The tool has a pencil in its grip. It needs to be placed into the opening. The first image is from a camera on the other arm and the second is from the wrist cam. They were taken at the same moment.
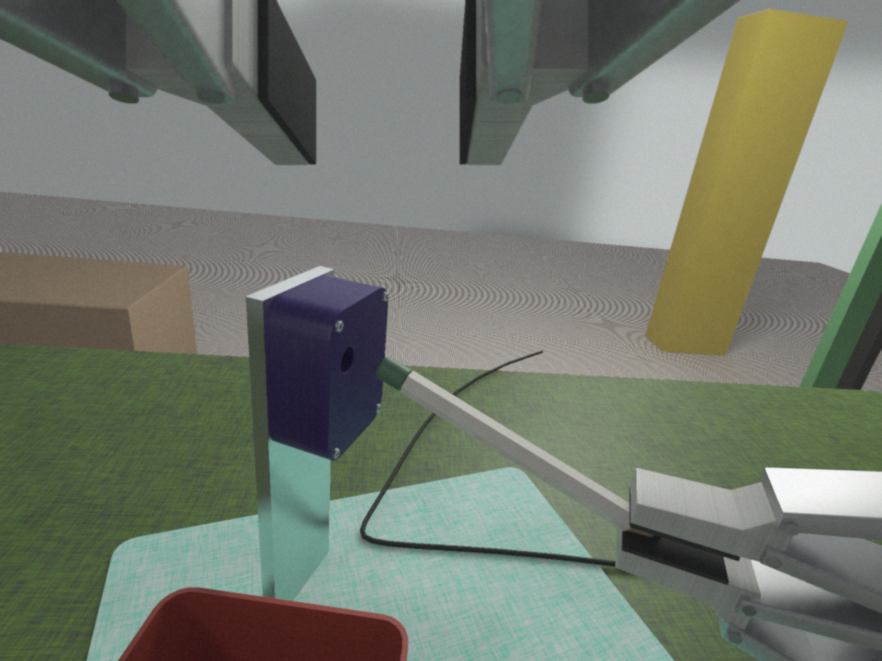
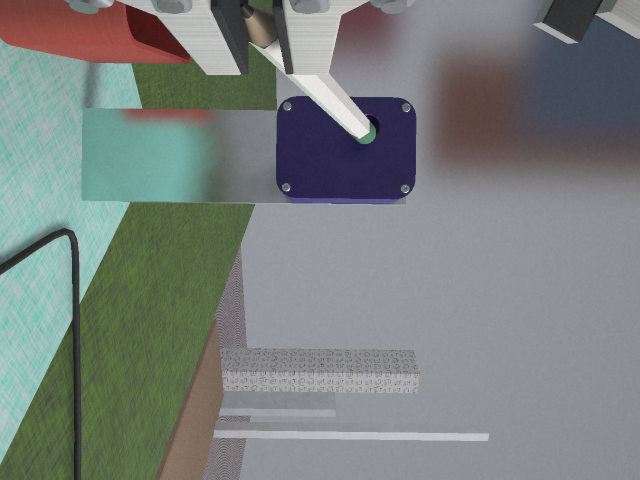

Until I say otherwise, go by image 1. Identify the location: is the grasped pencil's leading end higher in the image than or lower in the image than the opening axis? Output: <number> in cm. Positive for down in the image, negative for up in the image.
-0.12
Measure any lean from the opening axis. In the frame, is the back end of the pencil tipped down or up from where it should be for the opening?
down
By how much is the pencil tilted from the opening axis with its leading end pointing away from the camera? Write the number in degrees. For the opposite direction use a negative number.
-8
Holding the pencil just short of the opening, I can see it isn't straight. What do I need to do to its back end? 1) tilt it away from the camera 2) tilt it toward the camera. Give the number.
2
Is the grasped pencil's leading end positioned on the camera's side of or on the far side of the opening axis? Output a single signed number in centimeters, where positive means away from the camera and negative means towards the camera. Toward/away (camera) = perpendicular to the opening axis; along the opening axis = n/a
0.71
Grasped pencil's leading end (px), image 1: (381,365)
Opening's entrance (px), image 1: (348,359)
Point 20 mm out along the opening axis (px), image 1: (391,371)
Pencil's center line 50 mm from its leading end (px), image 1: (481,427)
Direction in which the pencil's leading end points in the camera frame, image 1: [-0.85, -0.50, 0.15]
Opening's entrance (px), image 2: (368,125)
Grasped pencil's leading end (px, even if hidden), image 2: (365,133)
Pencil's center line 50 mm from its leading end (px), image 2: (337,104)
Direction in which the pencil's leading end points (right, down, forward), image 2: [0.31, 0.03, 0.95]
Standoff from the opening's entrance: 1.24 cm
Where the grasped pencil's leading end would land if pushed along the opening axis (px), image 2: (363,139)
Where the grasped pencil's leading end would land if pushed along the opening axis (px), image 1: (355,358)
